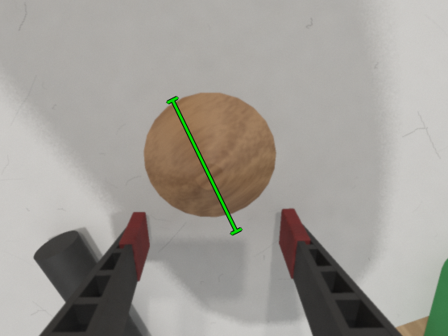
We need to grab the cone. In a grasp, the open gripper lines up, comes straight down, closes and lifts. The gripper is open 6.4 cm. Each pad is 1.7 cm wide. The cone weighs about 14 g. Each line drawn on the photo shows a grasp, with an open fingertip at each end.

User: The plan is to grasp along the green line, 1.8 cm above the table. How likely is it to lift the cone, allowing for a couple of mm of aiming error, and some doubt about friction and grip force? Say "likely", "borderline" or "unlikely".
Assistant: unlikely
